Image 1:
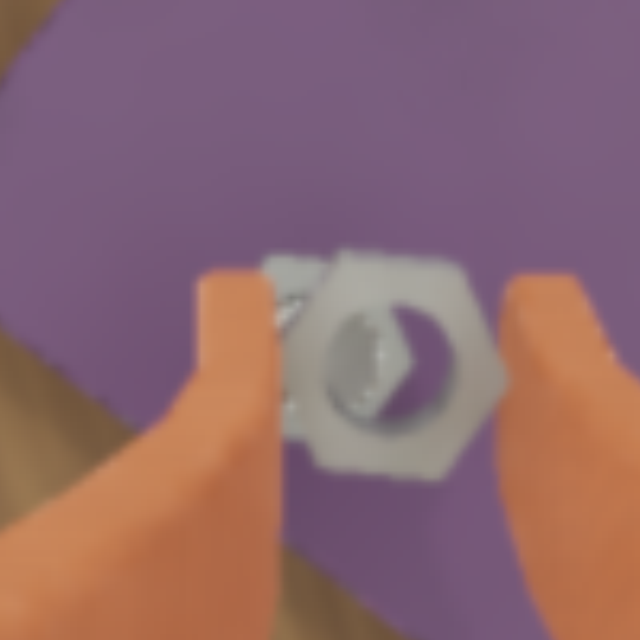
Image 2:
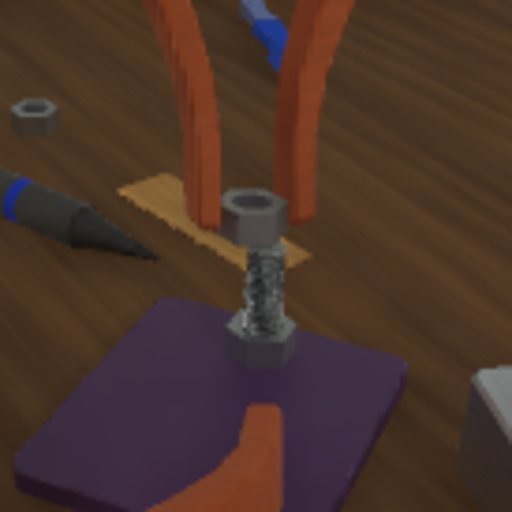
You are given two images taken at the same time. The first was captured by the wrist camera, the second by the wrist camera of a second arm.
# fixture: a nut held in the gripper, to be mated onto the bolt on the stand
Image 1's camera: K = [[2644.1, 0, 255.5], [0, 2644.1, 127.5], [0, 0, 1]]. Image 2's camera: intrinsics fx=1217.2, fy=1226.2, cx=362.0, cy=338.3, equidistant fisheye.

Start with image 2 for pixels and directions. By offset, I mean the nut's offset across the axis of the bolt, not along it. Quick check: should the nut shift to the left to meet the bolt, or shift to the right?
It should shift to the right.
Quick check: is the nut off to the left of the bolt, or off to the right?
It's off to the left.
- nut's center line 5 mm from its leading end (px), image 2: (251, 210)
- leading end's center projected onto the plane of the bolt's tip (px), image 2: (249, 248)
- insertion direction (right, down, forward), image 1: [-0.02, 0.06, 1.00]
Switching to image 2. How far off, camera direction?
1.3 mm too close to the camera.
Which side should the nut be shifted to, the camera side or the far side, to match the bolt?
The far side, 1.3 mm.
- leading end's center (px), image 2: (250, 233)
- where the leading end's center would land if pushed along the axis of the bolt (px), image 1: (382, 353)
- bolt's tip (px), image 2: (267, 246)
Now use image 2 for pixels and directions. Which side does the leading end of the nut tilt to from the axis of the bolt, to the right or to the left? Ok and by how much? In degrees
0°
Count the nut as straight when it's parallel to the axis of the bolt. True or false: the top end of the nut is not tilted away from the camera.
False
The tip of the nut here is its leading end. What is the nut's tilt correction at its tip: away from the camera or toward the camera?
The tip needs 6° away from the camera.
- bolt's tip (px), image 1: (323, 357)
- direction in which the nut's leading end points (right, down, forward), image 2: [-0.09, 0.89, 0.45]
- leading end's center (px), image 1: (385, 355)
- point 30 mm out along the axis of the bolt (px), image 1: (350, 374)
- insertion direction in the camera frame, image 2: [-0.10, 0.83, 0.54]
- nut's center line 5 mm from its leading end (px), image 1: (389, 366)
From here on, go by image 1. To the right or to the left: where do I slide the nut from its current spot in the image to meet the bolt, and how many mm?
To the left, 3.8 mm
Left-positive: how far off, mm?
-3.8 mm
